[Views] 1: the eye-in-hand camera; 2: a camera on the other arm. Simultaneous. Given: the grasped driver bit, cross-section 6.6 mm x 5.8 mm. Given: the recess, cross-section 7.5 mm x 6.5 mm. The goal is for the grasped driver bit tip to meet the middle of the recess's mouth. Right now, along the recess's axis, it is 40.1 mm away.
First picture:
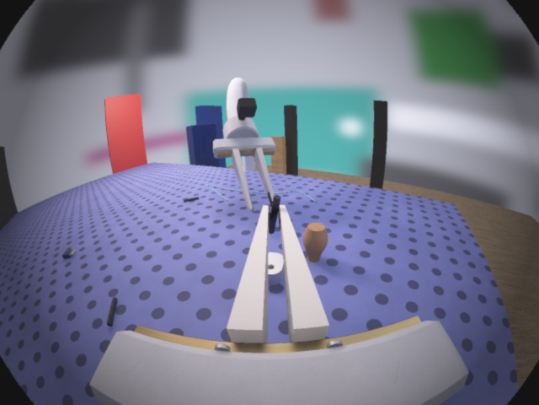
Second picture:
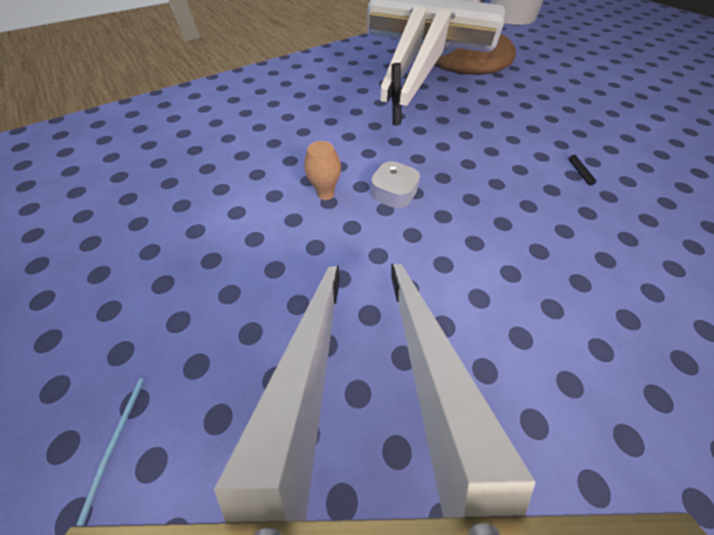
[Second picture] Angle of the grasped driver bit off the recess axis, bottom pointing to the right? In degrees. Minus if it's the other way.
8.3

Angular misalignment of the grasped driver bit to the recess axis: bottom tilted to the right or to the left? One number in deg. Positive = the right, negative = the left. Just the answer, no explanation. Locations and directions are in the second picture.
8.3

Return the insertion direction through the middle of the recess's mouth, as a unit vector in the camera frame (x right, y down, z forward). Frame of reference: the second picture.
[-0.01, 0.56, 0.83]

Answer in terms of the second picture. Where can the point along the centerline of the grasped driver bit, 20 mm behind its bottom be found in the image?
(396, 93)

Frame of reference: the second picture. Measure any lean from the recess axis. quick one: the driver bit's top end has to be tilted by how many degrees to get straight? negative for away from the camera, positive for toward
+11.5°

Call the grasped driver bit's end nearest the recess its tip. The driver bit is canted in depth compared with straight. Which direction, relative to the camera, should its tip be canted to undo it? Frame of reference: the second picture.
Away from the camera

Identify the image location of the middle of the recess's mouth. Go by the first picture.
(270, 266)

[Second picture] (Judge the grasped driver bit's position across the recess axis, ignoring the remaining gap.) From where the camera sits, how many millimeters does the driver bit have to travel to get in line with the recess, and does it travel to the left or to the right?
1.7 mm, to the right

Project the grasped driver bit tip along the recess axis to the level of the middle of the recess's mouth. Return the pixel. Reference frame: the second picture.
(391, 170)

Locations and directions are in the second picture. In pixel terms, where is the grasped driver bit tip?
(396, 124)

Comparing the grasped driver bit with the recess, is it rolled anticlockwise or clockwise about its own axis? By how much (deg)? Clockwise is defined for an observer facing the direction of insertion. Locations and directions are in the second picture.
Can't tell exactly from this view: probably between 4.0° clockwise and 46.0° anticlockwise. A closer look or another angle would help.

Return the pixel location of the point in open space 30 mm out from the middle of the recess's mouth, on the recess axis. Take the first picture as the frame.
(269, 242)

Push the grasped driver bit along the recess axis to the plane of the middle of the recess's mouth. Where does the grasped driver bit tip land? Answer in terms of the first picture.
(272, 266)

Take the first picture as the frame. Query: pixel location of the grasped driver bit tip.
(270, 232)

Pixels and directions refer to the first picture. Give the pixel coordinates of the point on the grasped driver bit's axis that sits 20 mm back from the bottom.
(274, 213)

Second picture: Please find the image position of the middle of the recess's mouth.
(393, 170)

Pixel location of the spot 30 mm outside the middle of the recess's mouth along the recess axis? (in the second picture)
(397, 137)

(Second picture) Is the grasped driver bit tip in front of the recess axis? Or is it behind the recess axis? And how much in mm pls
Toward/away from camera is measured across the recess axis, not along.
In front, 0.4 mm
